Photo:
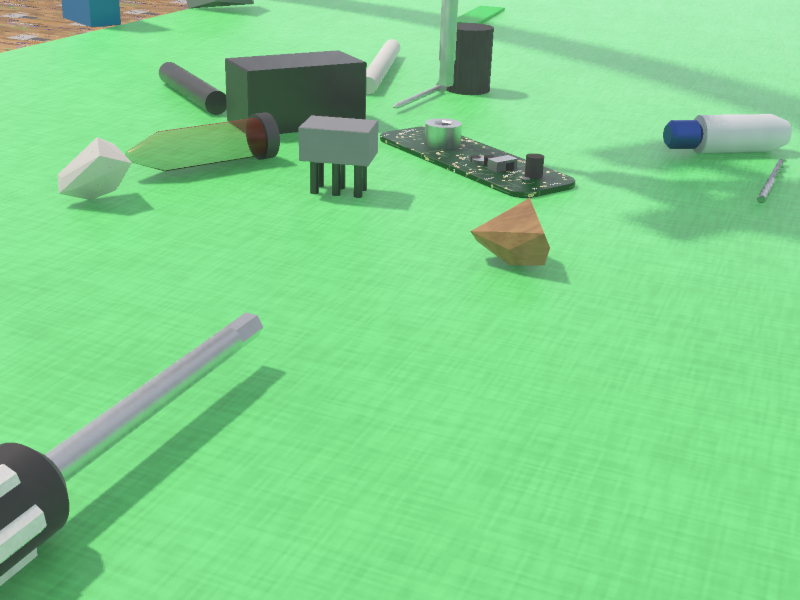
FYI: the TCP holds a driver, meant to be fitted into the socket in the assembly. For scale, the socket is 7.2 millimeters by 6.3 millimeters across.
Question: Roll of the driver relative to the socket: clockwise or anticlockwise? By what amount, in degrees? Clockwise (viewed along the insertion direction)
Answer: Unclear from this view: probably between 19 degrees clockwise and 10 degrees anticlockwise. I'd look again from closer, or from another side.
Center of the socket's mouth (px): (443, 122)
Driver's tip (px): (445, 85)
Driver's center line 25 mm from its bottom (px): (448, 21)
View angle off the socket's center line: 76 degrees
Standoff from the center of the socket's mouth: 15.6 mm
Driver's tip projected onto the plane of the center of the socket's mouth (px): (443, 122)
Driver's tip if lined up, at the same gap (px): (445, 85)
